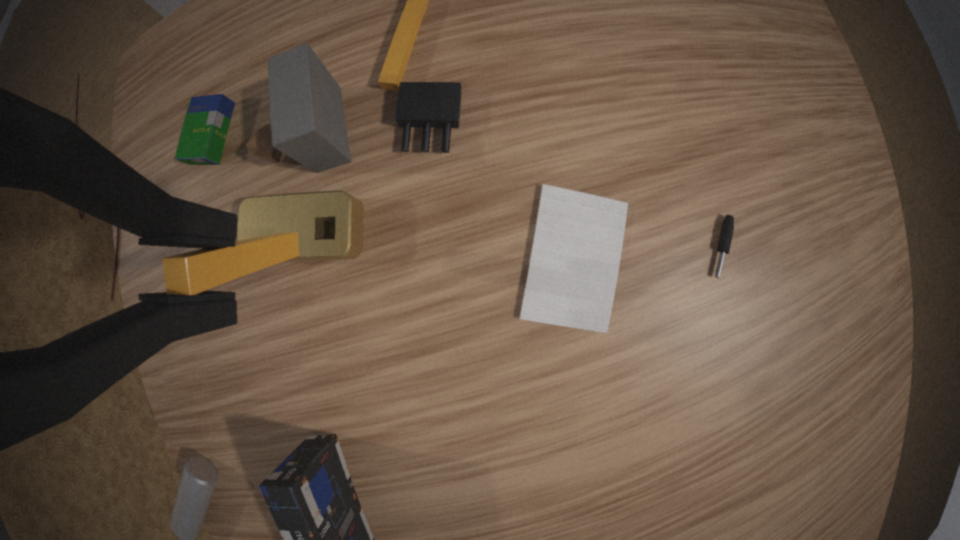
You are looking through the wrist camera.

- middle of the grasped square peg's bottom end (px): [288, 244]

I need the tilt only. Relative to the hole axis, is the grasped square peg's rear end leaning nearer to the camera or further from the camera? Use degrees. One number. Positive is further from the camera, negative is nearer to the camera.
-3

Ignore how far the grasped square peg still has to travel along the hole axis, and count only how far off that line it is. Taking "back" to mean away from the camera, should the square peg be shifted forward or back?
forward

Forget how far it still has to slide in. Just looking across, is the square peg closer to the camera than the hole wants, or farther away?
farther away

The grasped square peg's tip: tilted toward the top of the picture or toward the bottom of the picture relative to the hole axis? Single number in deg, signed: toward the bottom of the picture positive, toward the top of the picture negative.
-10

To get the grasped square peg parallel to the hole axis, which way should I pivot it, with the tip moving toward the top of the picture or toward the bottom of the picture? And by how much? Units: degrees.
down, 10°
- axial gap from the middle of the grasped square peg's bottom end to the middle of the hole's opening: 29.8 mm
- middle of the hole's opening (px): [325, 228]
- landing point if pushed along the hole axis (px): [313, 247]
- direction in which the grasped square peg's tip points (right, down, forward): [-0.02, -0.18, 0.98]
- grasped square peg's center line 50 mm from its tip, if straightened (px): [225, 235]
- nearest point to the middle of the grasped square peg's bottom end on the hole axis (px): [301, 221]
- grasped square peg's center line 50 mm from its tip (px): [227, 261]

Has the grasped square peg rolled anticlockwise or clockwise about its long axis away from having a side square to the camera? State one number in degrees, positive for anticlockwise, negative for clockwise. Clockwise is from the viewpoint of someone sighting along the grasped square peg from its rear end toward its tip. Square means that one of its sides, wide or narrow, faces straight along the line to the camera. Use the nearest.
-11
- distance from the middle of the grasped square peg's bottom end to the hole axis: 12.4 mm
